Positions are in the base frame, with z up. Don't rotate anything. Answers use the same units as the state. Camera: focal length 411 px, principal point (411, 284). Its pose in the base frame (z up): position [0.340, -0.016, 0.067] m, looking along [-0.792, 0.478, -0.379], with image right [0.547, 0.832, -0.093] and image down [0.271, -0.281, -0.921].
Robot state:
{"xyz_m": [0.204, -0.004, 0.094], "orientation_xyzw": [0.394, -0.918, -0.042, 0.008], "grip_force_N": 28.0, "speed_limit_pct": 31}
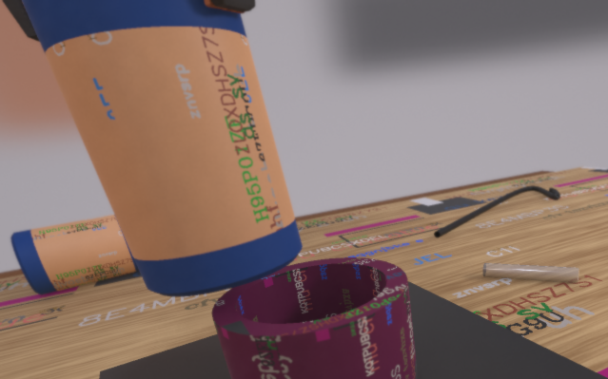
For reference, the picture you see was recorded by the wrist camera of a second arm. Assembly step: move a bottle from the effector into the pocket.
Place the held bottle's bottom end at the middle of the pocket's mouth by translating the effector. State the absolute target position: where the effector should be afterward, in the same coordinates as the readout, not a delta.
[0.212, 0.018, 0.083]
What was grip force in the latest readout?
28.0 N
